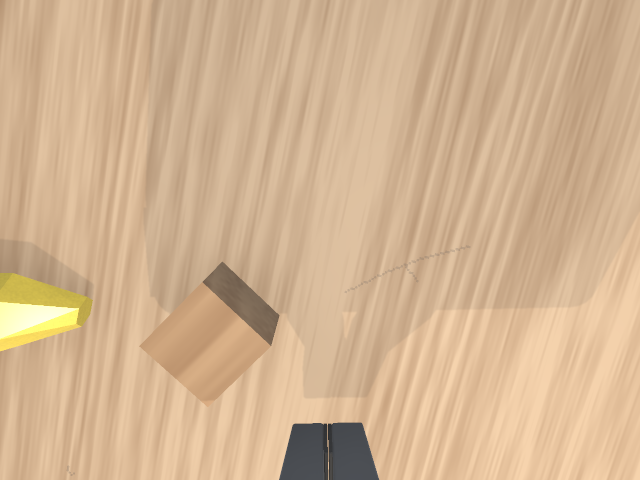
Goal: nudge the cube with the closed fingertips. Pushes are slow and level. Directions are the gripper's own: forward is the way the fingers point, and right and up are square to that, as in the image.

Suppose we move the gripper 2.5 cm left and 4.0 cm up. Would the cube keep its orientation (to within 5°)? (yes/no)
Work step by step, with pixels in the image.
The push goes from [327, 441] to [237, 316].
In the image, it goes mostly up.
The center of mass is at [215, 329]. Projected to the push's height, it's at [211, 335].
The push's line passes right of the center of mass.
Pushing up, right of the center of mass, turns it counterclockwise.
Answer: no

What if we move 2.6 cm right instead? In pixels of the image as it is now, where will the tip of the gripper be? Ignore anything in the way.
[412, 439]

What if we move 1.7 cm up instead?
[326, 387]

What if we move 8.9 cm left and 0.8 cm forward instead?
[48, 432]

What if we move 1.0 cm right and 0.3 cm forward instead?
[361, 434]
